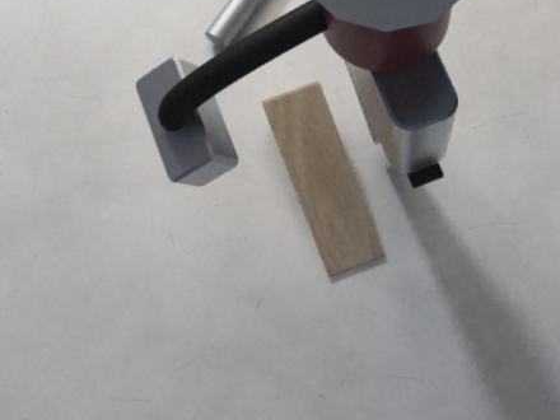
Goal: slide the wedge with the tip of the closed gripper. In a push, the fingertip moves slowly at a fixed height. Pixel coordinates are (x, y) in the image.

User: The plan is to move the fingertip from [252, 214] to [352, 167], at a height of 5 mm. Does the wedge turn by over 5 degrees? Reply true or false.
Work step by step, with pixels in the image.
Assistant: In the image, it goes mostly right.
The center of mass is at [315, 160]. Projected to the push's height, it's at [316, 164].
The push's line passes below the center of mass.
Pushing right, below the center of mass, turns it counterclockwise.
Answer: true
